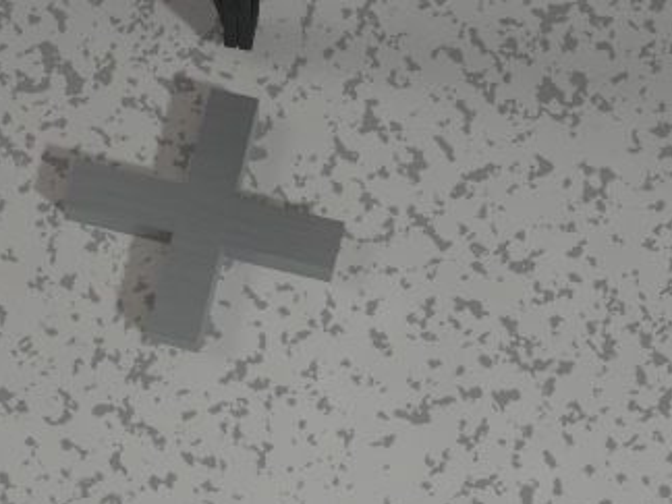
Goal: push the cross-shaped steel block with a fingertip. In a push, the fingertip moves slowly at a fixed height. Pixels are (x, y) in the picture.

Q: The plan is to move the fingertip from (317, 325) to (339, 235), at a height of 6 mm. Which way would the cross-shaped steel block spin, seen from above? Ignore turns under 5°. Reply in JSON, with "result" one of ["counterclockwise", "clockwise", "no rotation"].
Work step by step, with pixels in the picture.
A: In the picture, it goes mostly up.
The center of mass is at (205, 221).
The push's line passes right of the center of mass.
Pushing up, right of the center of mass, turns it counterclockwise.
Answer: {"result": "counterclockwise"}
